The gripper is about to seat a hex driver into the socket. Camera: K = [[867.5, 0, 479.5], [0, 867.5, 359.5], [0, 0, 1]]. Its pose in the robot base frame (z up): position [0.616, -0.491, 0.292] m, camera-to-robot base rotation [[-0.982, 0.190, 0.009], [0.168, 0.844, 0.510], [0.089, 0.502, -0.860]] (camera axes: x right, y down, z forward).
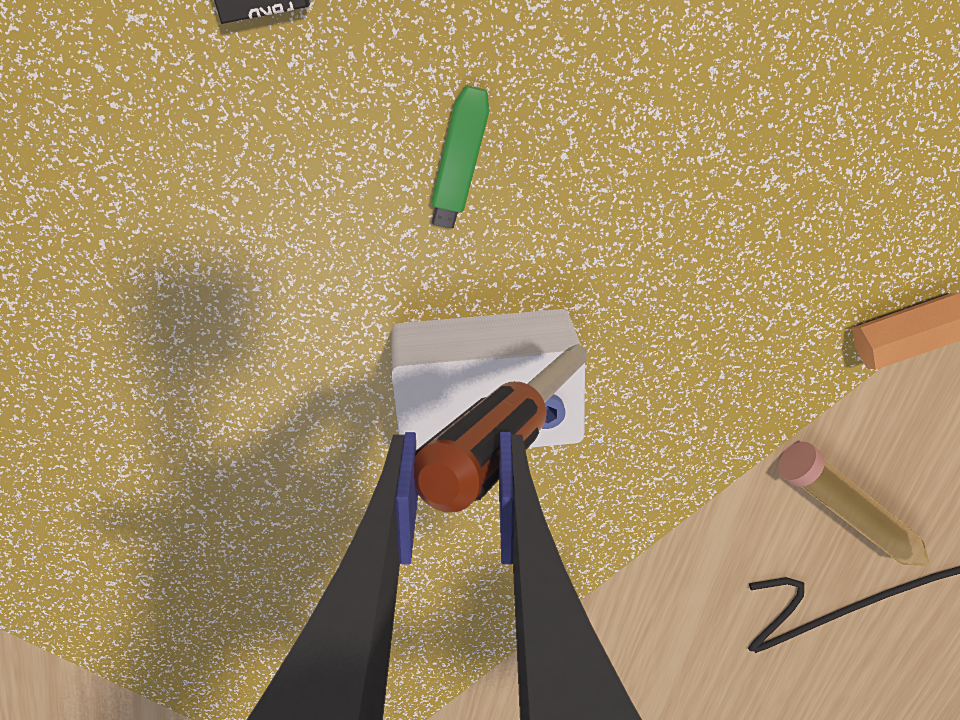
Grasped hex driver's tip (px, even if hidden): (577, 354)
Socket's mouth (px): (547, 414)
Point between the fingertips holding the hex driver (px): (458, 462)
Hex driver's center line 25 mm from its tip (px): (555, 375)
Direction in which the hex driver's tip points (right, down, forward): [0.36, -0.24, 0.90]
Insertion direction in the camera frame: [-0.09, -0.50, 0.86]
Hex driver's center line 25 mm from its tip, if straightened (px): (594, 398)
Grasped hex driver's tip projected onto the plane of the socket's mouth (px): (561, 311)
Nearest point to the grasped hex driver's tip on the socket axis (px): (561, 463)

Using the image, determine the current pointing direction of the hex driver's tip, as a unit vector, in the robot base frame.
[-0.39, 0.31, -0.87]

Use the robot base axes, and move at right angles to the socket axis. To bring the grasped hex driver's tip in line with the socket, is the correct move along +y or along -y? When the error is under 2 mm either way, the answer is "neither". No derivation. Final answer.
+y

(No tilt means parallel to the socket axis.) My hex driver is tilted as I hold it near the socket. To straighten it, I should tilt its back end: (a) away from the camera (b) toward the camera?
a

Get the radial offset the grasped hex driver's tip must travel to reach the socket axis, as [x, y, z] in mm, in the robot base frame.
[10.0, 40.4, 0.0]

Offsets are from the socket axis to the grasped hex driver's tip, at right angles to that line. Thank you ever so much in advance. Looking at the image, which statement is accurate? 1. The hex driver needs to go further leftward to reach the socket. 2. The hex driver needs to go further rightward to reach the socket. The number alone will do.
1

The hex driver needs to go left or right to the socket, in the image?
Left

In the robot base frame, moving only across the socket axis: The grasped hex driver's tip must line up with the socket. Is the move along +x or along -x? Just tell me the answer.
+x

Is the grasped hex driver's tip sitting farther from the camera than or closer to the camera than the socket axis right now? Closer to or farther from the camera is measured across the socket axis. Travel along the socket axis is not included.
Closer

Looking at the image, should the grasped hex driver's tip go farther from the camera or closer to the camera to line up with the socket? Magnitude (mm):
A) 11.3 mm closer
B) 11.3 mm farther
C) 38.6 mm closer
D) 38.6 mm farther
D

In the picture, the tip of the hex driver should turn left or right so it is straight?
left

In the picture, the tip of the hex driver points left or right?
right

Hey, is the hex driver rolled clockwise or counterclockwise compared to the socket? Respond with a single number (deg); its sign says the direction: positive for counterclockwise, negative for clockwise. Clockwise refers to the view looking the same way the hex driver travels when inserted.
-4

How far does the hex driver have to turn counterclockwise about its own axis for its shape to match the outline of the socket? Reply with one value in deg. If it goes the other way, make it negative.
4
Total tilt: 30°
